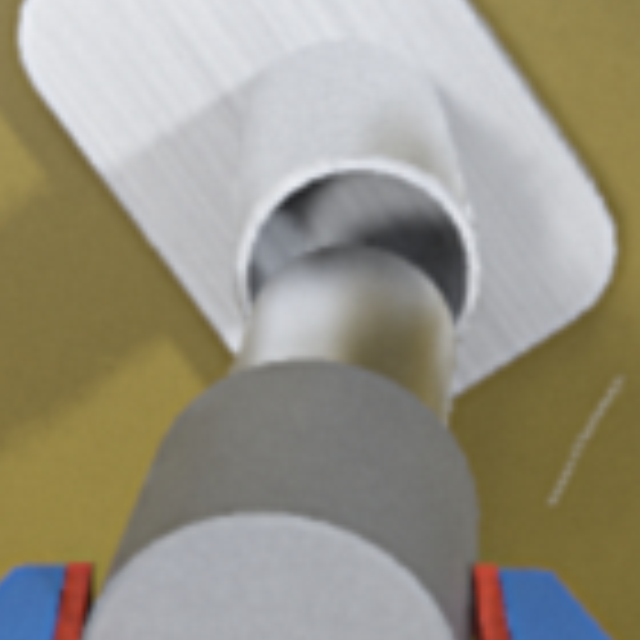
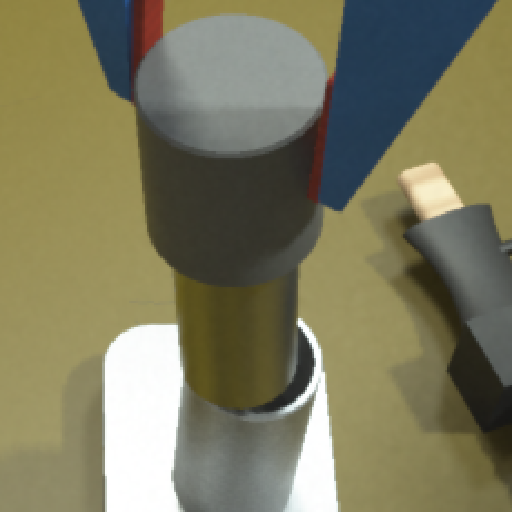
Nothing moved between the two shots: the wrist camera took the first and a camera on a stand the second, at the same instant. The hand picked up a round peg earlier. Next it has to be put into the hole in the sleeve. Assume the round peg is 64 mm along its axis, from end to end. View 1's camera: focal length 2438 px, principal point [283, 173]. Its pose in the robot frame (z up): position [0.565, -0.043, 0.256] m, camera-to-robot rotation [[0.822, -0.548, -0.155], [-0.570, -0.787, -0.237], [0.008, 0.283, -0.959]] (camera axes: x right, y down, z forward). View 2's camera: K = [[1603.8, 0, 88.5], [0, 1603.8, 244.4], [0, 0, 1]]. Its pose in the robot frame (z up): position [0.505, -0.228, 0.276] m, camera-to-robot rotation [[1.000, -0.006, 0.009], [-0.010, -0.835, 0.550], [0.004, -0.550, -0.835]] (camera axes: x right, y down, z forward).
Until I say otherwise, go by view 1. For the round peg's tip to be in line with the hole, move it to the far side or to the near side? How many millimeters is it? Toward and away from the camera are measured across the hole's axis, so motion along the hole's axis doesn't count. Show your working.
View 1: leading end at [352, 336], hole at [358, 276]
View 2: leading end at [238, 365], hole at [253, 358]
Let g be the gap along the axis, d the offset away from view 1's camera, and s the offset to the right in view 1
s ≈ -1.1 mm
In view 1 it looks 5.1 mm out along the axis: 0.33 g + 0.95 d + 0.01 s = 5.1
In view 2 it looks -1.5 mm out along the axis: 0.5 g - 0.84 d - 0.23 s = -1.5
Solving: g = 3.5 mm, d = 4.2 mm
Answer: 4.2 mm to the near side
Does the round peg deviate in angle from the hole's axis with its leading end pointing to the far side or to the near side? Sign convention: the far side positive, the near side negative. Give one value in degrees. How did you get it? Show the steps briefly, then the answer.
Leading end at [352, 336]
50 mm back along its center line: [292, 594]
If it were straight, that would be at [379, 597]
The difference has a component of 10.3 px to the near side
At about 13.7 px/mm, that's 10.3 / 13.7 = 0.8 mm
Its back end leans asin(0.8 / 50) = 1° that way, so its leading end points to the far side
Answer: 1
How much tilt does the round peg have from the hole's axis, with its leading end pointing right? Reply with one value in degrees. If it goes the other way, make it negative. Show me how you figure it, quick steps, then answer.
Leading end at [352, 336]
50 mm back along its center line: [292, 594]
If it were straight, that would be at [379, 597]
The difference has a component of 85.7 px left
At about 15.05 px/mm, that's 85.7 / 15.05 = 5.7 mm
Its back end leans asin(5.7 / 50) = 7° that way, so its leading end points right
Answer: 7
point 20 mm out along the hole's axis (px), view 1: [367, 357]
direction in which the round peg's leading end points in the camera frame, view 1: [0.11, -0.28, 0.95]
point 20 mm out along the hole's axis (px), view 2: [266, 291]
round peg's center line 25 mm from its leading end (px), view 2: [235, 269]
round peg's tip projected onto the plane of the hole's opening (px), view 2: [236, 376]
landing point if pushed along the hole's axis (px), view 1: [351, 322]
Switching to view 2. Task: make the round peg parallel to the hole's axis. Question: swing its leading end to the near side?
no
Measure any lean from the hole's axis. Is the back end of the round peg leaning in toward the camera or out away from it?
away
